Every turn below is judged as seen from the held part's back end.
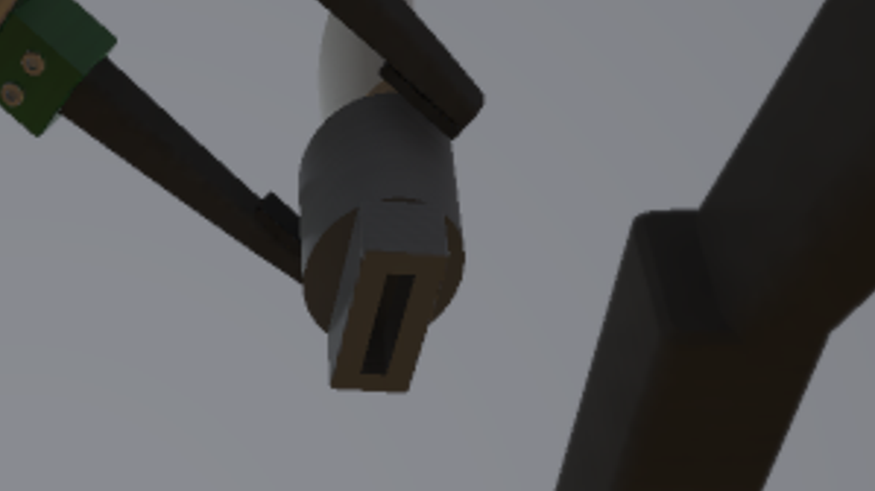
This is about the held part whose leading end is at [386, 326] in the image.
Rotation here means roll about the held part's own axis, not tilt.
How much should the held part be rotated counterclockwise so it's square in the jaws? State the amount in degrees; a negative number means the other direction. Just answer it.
26.9
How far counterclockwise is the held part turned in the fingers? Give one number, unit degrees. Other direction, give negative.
-26.9
